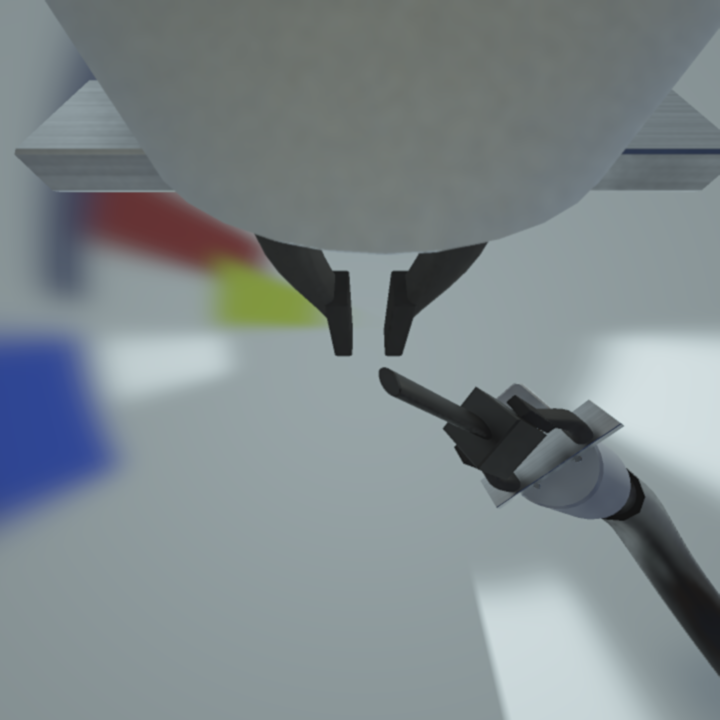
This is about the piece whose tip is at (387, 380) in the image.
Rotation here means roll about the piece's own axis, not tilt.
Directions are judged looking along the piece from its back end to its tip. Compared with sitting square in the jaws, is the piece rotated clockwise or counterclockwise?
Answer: Clockwise

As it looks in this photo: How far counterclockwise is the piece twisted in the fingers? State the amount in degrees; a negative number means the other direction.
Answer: +11

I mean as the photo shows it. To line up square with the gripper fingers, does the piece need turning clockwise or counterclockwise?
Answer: Clockwise
